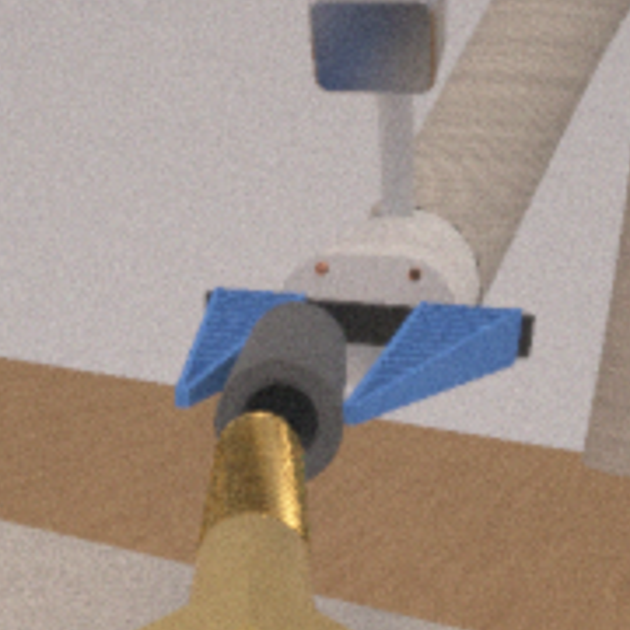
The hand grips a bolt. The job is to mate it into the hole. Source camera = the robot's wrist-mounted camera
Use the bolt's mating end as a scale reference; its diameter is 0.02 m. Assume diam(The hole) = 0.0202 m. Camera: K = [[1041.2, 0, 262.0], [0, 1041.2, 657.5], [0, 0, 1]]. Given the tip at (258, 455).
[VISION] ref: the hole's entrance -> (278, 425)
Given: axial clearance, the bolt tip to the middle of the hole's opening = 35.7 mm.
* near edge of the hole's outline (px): (289, 387)
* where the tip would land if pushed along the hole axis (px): (270, 413)
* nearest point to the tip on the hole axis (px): (268, 468)
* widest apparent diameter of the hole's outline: 80 px
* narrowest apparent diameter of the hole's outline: 78 px
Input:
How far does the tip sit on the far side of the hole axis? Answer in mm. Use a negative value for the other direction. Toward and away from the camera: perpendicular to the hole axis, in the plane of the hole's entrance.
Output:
-2.3
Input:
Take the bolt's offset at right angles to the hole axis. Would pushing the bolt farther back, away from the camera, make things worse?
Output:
No
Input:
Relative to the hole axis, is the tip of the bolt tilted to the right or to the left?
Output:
left
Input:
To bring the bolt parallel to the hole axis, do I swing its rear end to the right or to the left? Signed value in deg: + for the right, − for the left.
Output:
-4
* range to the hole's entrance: 27.1 cm
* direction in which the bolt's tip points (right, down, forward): [0.01, -0.47, 0.88]
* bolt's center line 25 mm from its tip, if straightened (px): (248, 491)
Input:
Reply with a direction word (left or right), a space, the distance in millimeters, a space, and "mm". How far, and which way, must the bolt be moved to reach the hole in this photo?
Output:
right 2.9 mm
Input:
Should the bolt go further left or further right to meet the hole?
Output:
right
